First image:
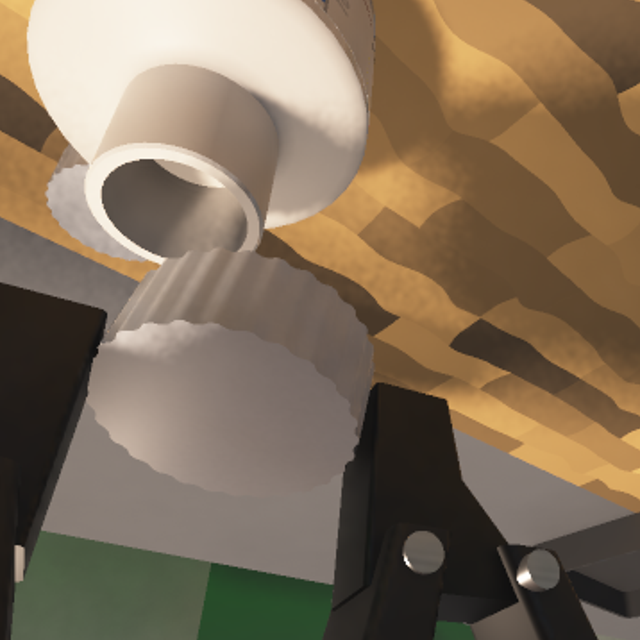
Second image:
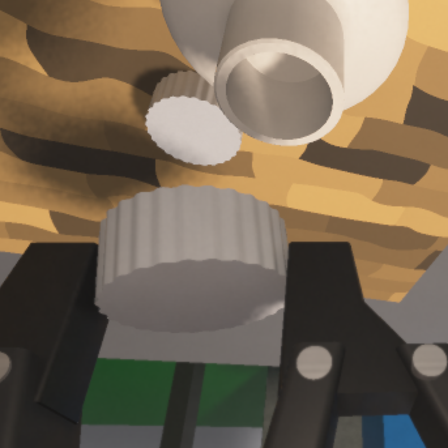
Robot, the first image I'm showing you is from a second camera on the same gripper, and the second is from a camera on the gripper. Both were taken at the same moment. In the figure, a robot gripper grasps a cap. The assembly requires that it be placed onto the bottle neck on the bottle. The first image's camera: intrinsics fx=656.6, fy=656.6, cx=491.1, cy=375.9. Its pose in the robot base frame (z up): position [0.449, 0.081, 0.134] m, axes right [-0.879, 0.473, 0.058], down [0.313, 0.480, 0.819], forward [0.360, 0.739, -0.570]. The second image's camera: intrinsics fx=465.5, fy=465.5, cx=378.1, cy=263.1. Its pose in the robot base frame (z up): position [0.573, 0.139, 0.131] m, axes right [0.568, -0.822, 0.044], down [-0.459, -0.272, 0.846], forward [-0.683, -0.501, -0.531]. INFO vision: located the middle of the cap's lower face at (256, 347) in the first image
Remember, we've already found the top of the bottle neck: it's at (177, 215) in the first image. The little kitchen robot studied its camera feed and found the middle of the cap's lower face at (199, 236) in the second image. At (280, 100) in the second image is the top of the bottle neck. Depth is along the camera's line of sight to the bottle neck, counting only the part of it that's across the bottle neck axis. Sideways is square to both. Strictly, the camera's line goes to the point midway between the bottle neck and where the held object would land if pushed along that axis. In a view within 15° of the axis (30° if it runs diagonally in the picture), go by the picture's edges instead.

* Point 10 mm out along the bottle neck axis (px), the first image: (161, 265)
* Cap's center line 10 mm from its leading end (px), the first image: (231, 407)
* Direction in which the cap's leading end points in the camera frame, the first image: [0.02, -0.71, 0.71]
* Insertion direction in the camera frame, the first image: [-0.06, -0.82, 0.57]
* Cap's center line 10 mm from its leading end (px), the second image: (201, 289)
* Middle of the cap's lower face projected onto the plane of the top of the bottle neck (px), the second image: (219, 132)
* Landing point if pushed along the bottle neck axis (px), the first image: (281, 209)
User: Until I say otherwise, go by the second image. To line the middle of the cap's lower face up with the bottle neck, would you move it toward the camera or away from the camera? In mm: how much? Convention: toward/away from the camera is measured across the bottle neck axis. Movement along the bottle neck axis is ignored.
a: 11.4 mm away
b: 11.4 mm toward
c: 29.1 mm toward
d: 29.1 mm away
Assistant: b
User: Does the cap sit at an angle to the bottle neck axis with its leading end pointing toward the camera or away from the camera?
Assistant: Toward
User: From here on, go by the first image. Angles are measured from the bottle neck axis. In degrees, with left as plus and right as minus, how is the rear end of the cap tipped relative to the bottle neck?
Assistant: +9°
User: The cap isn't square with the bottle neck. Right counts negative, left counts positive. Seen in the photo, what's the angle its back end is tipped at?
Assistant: 9°
